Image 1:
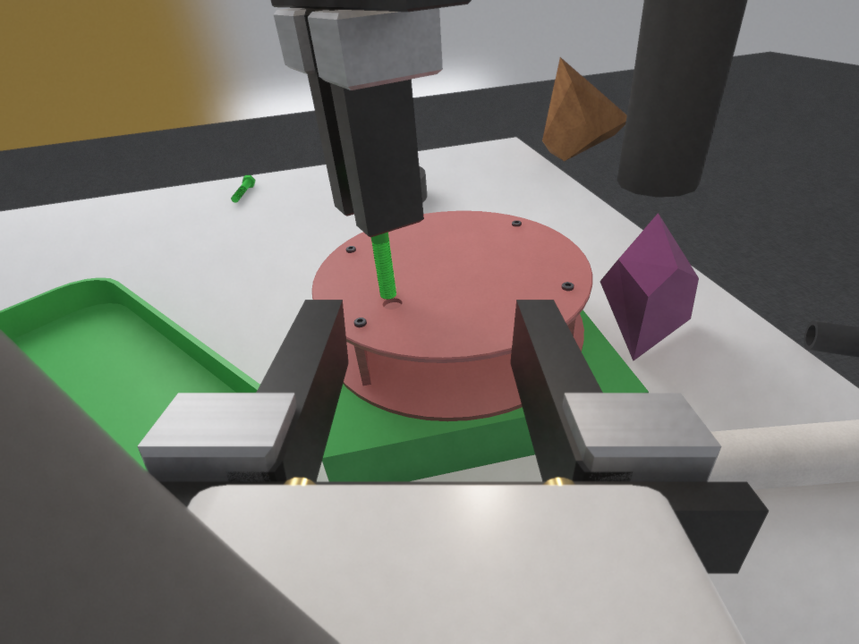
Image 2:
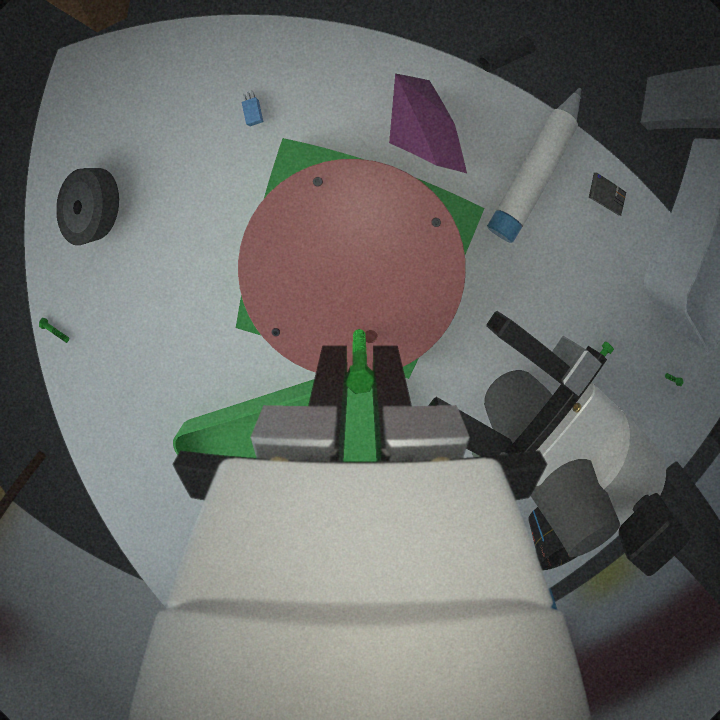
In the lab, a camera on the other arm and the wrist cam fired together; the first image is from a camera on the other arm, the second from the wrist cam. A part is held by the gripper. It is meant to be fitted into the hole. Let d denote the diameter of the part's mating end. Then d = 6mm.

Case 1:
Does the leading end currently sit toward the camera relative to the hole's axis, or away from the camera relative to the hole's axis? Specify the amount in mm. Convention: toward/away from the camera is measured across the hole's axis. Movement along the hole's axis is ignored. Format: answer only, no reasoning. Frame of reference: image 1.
away, 5.5 mm
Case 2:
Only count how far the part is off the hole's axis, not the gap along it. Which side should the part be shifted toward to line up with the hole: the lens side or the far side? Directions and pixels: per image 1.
the lens side
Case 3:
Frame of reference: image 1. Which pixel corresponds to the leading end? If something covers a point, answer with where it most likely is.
(388, 295)
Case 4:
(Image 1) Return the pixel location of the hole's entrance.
(392, 303)
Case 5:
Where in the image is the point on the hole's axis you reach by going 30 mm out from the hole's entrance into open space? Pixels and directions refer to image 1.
(380, 223)
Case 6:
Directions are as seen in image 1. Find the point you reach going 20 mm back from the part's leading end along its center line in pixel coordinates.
(381, 244)
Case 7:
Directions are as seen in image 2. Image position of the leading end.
(359, 334)
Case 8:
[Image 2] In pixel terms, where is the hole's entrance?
(370, 336)
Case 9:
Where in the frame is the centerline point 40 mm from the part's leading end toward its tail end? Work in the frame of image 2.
(360, 380)
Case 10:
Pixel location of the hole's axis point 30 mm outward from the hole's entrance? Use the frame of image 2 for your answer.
(373, 368)
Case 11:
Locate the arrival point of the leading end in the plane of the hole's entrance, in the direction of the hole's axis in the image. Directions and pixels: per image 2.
(359, 334)
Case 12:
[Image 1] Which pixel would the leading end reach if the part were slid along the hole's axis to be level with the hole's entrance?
(388, 295)
